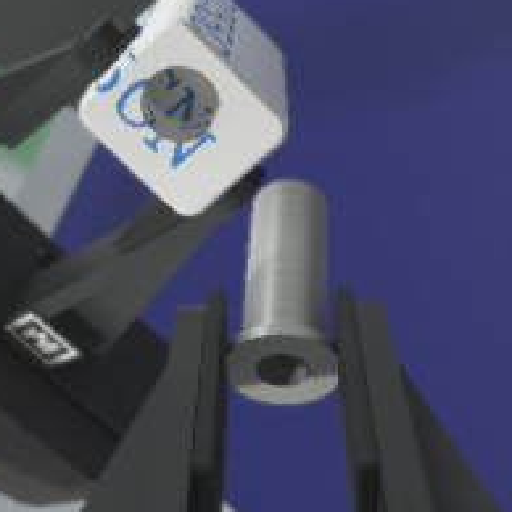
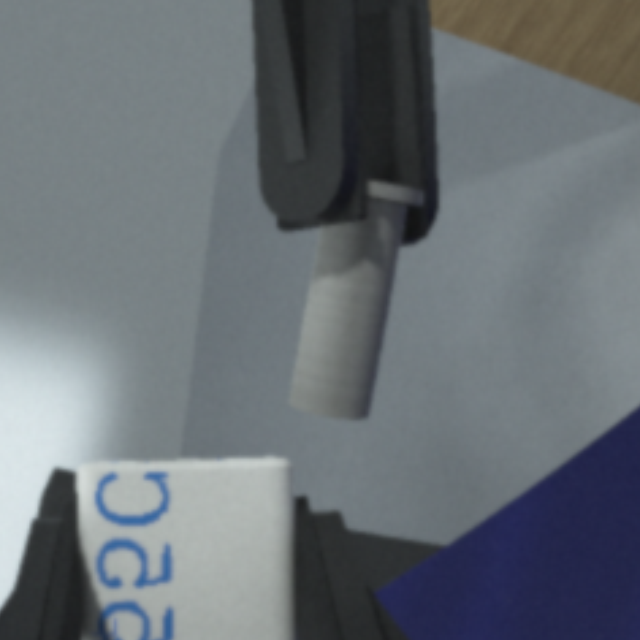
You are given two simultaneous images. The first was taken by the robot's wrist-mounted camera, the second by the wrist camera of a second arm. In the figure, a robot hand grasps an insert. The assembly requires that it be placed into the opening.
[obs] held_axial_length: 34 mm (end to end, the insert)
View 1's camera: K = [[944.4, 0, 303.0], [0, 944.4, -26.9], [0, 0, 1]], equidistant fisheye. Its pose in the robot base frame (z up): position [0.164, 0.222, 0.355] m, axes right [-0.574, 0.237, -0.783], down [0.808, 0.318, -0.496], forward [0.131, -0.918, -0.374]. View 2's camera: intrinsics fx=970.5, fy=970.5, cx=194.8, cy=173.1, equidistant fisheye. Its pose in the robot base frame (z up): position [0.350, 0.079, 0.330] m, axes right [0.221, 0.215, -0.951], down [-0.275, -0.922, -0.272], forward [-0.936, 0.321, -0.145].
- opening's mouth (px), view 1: (179, 104)
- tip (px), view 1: (290, 207)
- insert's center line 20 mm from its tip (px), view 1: (286, 298)
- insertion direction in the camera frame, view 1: [-0.04, -0.19, 0.98]
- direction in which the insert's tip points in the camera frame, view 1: [0.02, -0.48, 0.88]
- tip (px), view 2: (329, 409)
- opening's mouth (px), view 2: (167, 461)
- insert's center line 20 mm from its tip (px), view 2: (353, 275)
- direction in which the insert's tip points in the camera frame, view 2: [-0.17, 0.99, -0.02]
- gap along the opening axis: 6.8 mm
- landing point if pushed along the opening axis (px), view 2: (330, 455)
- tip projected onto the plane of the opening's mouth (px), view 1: (289, 190)

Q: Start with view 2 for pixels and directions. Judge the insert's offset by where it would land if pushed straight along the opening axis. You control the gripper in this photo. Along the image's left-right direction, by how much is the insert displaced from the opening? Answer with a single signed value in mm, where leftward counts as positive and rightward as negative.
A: -23.5 mm

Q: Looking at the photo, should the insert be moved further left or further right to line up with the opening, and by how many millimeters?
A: Further left, 23.5 mm

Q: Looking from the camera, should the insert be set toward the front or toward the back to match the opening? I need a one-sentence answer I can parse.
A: It should be set toward the front.

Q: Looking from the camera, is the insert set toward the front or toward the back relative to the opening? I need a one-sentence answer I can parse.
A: It is set toward the back.

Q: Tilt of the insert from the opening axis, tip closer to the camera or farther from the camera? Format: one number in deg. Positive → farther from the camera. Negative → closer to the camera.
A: 14

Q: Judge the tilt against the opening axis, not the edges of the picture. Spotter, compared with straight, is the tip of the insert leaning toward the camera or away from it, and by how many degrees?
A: Away from the camera, 14°
